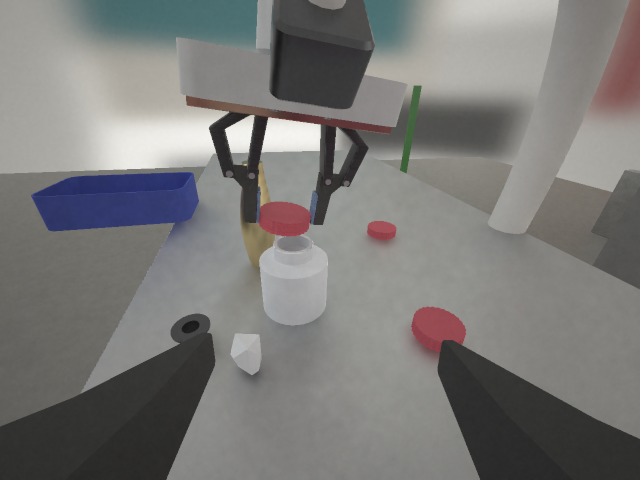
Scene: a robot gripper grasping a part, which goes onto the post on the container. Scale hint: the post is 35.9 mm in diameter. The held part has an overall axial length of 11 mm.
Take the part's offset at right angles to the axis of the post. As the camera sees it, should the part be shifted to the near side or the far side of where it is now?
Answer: the far side

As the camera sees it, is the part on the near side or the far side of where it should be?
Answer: the near side

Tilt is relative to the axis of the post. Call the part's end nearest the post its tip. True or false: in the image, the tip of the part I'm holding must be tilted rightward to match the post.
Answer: True

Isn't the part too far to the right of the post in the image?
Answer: No

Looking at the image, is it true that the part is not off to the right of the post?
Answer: Yes

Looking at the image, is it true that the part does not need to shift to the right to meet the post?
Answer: No

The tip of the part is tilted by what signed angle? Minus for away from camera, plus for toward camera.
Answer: -2°

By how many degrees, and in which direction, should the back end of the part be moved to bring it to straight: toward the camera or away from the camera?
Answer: 2°, away from the camera
